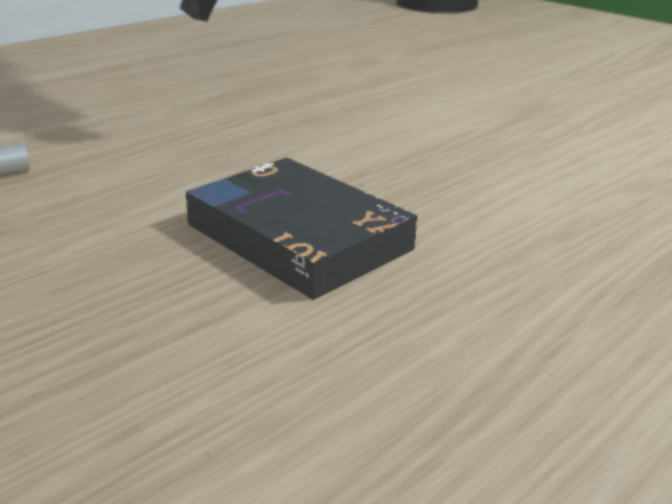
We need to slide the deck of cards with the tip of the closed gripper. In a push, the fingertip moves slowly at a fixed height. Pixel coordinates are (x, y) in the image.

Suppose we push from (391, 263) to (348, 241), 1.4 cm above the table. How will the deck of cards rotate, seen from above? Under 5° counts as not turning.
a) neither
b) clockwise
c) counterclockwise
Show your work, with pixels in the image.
In the image, it goes mostly left.
The center of mass is at (298, 220). Projected to the push's height, it's at (298, 210).
The push's line passes through the center of mass.
Pushing left, through the center of mass, slides it with almost no turn.
Answer: a
